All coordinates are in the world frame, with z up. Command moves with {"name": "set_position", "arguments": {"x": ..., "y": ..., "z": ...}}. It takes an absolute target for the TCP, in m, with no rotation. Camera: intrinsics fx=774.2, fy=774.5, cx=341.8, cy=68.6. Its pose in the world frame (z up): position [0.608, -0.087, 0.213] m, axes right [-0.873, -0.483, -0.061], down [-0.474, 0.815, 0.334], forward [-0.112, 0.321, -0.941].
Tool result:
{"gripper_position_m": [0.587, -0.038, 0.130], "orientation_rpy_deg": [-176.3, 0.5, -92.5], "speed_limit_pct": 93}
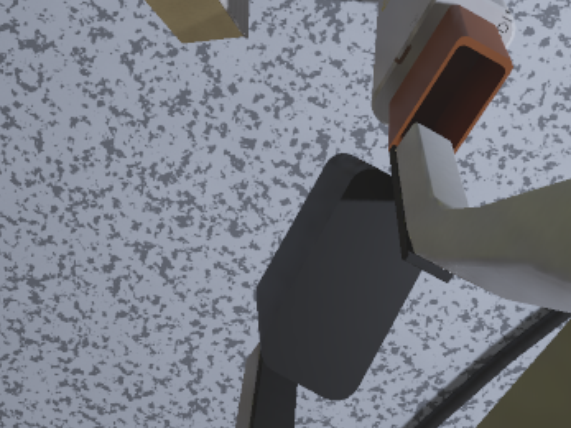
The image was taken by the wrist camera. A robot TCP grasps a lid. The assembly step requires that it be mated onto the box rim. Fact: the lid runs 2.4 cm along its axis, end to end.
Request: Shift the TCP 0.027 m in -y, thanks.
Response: {"name": "set_position", "arguments": {"x": 0.587, "y": -0.065, "z": 0.130}}
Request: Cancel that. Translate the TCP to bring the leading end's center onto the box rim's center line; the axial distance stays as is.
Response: {"name": "set_position", "arguments": {"x": 0.580, "y": -0.060, "z": 0.130}}
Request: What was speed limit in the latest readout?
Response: 93%
